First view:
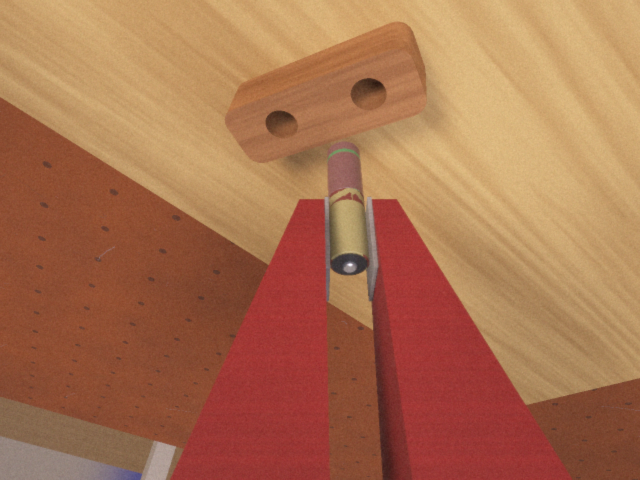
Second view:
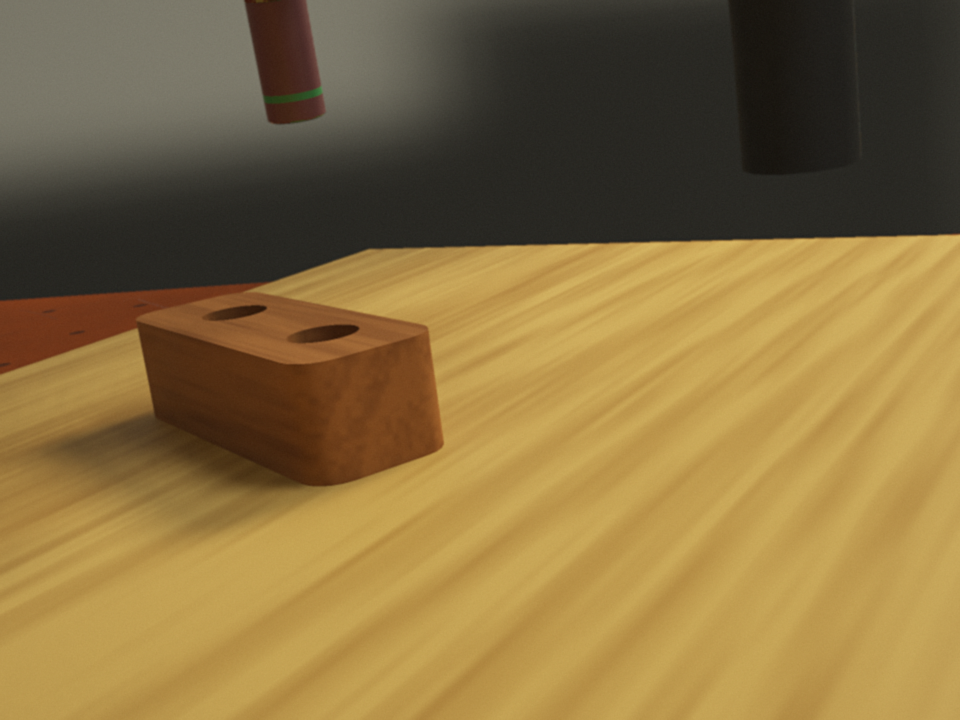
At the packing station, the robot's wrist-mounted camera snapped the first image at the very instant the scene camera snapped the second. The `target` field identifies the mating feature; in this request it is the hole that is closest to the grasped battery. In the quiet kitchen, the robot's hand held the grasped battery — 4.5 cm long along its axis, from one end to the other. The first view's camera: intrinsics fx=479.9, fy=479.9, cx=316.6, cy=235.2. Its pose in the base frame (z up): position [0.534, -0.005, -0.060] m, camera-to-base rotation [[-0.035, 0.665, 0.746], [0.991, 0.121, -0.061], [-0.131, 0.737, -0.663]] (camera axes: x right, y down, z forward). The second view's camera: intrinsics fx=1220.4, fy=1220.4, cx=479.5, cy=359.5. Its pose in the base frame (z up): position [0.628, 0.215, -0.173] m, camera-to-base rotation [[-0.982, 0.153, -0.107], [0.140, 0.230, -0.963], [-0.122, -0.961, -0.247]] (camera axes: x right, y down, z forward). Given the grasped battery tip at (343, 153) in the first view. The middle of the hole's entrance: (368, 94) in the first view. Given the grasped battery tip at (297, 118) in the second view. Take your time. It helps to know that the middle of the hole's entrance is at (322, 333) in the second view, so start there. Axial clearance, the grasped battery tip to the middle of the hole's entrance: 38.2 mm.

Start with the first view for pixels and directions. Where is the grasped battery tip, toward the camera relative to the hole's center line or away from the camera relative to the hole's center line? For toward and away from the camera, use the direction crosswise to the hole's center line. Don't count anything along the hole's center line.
toward

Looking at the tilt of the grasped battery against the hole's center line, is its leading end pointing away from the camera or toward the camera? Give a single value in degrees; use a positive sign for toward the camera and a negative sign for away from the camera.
1

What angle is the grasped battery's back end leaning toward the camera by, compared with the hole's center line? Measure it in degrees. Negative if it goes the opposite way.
-1

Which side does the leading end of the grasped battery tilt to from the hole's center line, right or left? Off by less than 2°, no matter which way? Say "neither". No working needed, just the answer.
left

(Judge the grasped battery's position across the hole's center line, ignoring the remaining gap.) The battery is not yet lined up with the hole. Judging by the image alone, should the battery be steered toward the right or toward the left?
Toward the right
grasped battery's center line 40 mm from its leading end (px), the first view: (348, 252)
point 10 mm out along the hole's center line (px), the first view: (366, 109)
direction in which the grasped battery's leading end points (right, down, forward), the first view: [0.00, -0.76, 0.64]
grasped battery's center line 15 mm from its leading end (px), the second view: (281, 32)
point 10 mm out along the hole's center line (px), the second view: (314, 279)
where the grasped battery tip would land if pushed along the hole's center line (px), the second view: (329, 325)
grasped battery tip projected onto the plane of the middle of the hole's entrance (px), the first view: (353, 89)
